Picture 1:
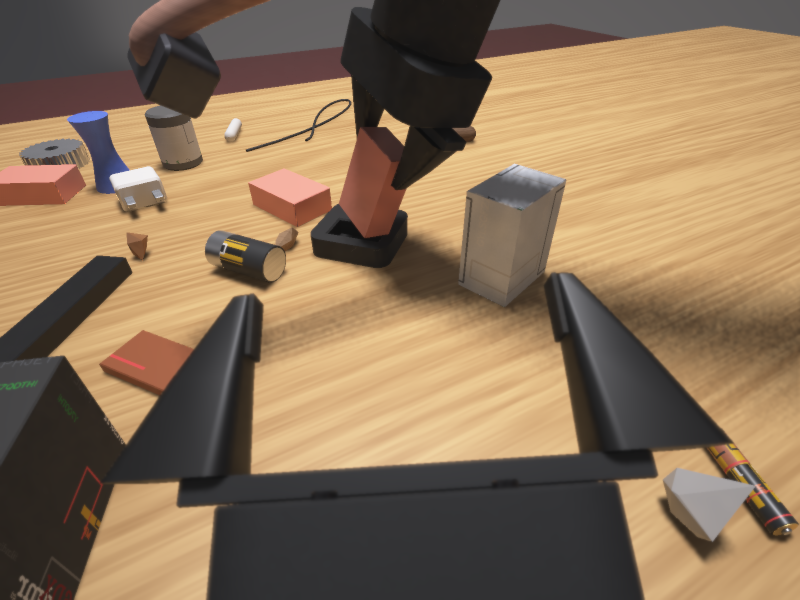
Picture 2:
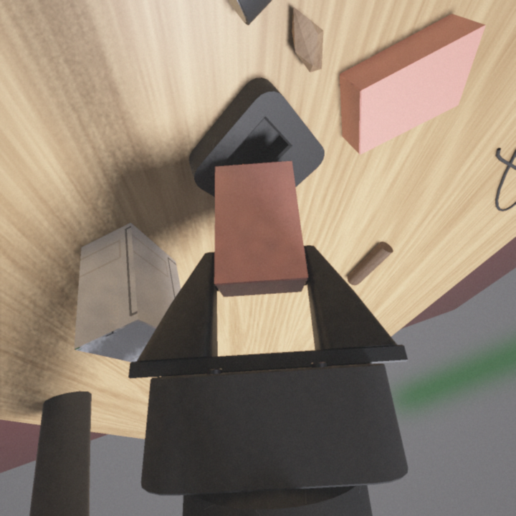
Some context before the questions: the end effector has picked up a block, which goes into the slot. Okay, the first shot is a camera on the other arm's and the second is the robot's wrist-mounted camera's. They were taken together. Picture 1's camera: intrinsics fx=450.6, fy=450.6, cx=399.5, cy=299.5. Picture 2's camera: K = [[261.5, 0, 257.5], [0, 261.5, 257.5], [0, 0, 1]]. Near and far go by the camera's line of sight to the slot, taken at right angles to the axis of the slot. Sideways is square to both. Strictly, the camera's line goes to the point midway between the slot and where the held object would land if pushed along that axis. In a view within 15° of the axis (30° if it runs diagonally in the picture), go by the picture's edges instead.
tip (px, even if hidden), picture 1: (363, 219)
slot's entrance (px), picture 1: (358, 229)
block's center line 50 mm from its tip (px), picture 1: (383, 160)
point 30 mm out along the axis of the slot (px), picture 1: (355, 192)
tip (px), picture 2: (254, 177)
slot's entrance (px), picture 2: (251, 161)
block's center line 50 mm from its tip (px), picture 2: (260, 262)
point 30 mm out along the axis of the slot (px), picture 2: (270, 196)
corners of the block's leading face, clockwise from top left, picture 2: (216, 166), (290, 161), (288, 186), (222, 191)
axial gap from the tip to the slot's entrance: 7 mm
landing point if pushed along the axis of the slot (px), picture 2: (250, 169)
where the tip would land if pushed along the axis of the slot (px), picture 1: (363, 228)
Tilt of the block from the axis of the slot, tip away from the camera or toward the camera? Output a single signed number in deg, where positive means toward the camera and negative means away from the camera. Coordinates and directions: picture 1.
-8.6
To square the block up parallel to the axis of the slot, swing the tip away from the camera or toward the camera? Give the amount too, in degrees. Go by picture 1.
toward, 8.6°
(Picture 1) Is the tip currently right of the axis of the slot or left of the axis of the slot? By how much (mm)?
right, 4 mm
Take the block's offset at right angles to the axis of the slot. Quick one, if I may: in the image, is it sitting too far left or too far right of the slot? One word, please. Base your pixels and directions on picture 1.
right
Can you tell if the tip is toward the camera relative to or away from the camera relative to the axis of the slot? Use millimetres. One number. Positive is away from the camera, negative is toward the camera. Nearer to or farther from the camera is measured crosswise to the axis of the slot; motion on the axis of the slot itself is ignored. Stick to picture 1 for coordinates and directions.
1
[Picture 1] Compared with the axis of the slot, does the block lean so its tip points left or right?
left
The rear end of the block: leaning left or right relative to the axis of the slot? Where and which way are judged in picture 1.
right
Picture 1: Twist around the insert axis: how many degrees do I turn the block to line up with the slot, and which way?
36.7°, counterclockwise
